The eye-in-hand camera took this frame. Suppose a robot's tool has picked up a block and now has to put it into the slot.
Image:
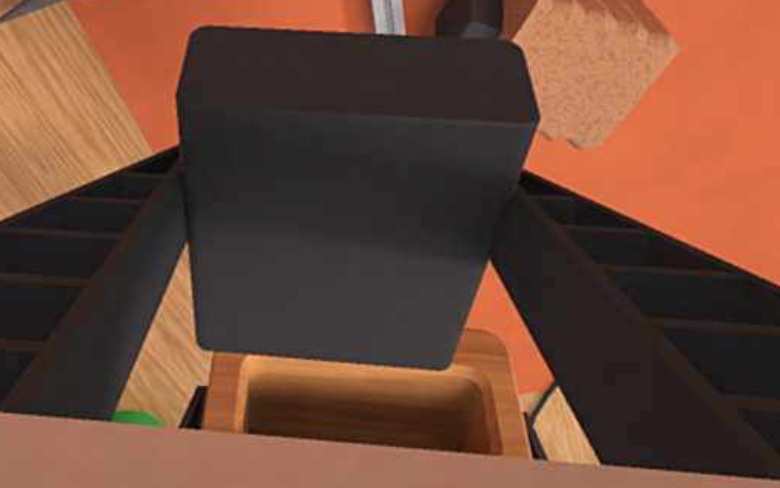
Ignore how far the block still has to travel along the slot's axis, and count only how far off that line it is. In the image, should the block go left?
No
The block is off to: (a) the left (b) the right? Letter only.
a
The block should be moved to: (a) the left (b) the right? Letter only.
b
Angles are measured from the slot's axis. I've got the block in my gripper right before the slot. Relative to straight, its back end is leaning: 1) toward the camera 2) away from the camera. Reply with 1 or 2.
1
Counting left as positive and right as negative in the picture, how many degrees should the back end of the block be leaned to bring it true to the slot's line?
2°
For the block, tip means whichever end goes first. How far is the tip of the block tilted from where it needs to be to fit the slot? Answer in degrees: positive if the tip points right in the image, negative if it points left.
-2°
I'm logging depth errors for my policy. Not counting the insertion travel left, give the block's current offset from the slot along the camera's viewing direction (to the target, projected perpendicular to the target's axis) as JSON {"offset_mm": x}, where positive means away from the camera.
{"offset_mm": 2.9}
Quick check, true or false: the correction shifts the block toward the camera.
True
